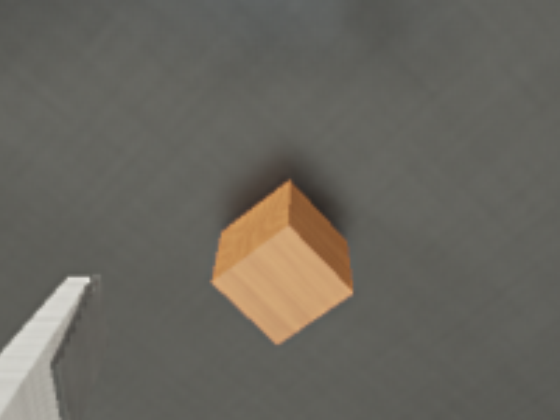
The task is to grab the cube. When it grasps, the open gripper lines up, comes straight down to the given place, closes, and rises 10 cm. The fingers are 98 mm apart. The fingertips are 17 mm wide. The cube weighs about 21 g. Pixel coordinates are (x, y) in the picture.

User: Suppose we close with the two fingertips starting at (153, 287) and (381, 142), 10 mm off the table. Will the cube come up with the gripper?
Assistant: Yes.
